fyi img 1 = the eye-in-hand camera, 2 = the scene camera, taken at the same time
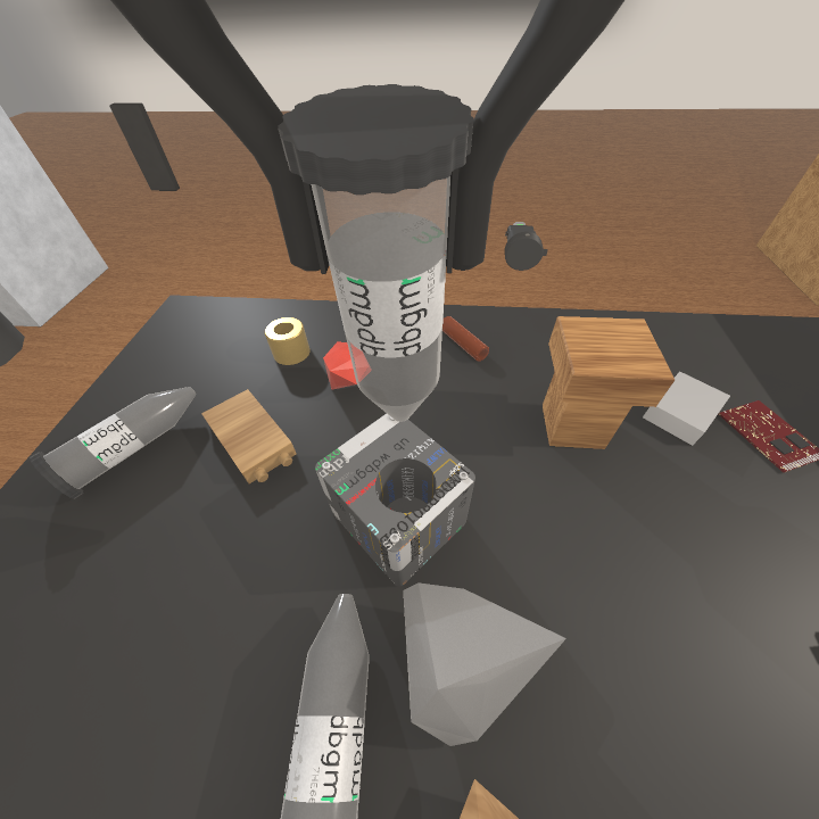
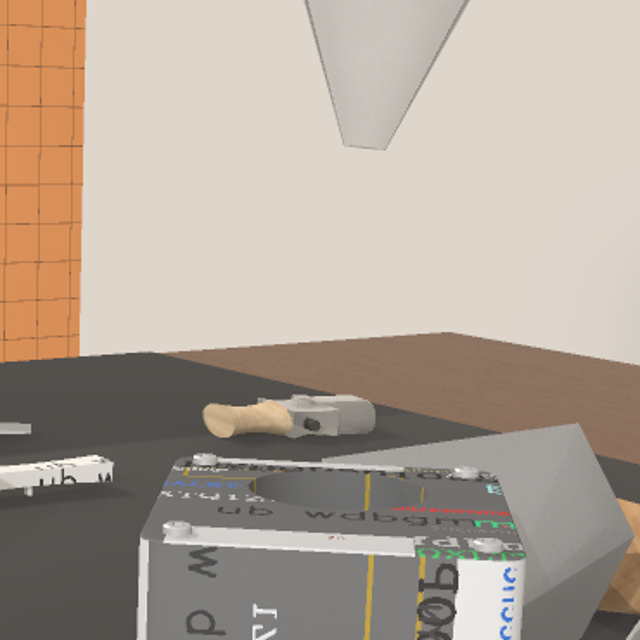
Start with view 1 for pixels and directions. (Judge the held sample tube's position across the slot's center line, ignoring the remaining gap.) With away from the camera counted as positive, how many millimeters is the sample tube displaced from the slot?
-2 mm
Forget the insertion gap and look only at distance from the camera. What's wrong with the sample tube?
Too close to the camera.
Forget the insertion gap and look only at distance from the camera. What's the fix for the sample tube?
Move it away from the camera.
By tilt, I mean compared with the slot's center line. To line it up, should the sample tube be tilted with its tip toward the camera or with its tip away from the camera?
Tilt it 6° with its tip toward the camera.
